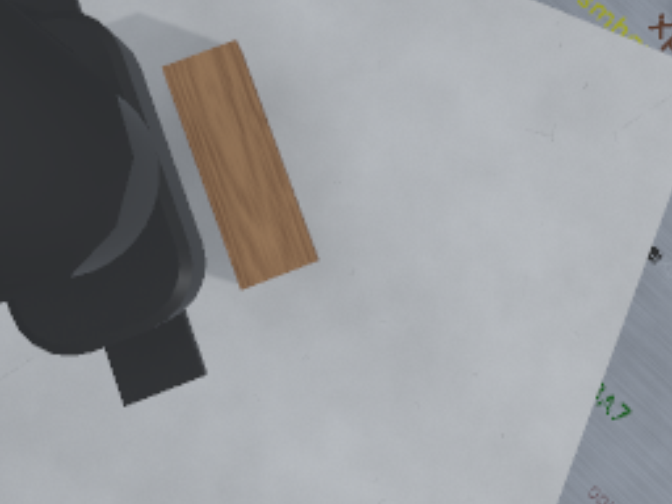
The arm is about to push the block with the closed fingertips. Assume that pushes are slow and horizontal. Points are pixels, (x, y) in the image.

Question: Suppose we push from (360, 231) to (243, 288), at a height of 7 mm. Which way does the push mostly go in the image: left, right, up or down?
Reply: left

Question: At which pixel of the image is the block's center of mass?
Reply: (241, 164)

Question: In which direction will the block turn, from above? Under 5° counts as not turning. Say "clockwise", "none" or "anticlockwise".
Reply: clockwise
